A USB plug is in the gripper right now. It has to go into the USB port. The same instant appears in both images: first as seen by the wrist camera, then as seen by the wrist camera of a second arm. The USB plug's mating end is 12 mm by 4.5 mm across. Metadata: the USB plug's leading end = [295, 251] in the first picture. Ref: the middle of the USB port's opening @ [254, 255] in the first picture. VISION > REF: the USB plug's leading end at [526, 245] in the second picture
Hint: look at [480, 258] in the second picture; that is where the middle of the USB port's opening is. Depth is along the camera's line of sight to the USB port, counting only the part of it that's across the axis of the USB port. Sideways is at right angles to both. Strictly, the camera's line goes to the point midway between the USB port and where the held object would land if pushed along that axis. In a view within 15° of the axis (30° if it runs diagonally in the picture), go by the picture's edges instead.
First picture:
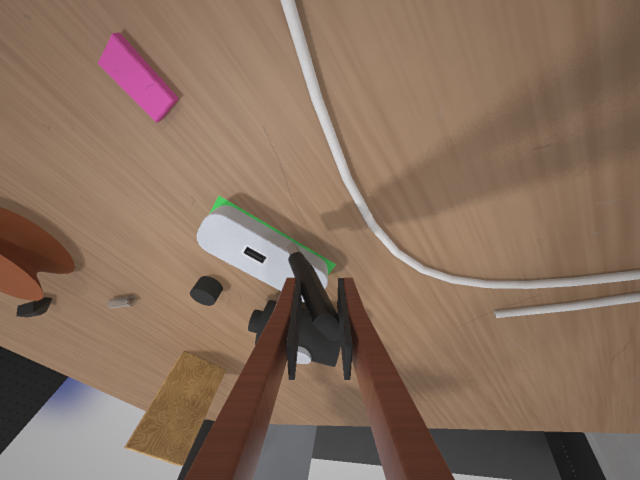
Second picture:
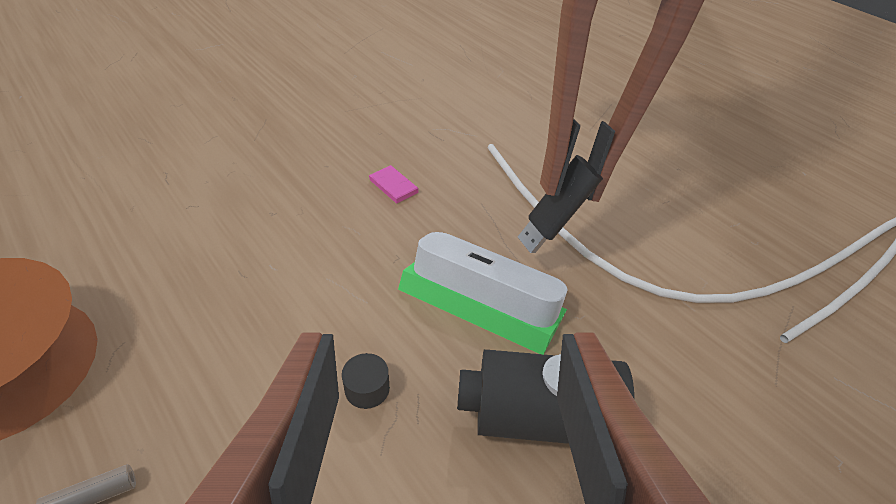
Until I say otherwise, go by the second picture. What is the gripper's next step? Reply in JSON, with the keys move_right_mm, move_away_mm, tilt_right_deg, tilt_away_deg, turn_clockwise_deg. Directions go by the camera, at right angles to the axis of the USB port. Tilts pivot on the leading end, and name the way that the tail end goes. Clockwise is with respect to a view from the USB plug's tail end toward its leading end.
{"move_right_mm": -20.5, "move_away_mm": -13.2, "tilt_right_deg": -20, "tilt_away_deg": 1, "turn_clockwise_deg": -26}
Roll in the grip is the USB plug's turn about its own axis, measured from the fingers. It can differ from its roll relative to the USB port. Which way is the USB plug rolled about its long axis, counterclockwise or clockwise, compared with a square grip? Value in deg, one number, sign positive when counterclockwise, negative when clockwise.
+30
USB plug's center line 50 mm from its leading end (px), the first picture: [328, 324]
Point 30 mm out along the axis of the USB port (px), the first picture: [239, 285]
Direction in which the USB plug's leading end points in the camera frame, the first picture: [-0.32, -0.51, 0.80]
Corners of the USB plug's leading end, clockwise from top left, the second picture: [516, 236], [522, 237], [535, 253], [530, 253]
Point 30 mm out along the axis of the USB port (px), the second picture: [494, 204]
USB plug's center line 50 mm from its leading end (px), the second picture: [587, 169]
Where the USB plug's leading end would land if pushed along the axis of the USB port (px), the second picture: [522, 257]
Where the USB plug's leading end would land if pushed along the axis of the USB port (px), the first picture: [296, 245]
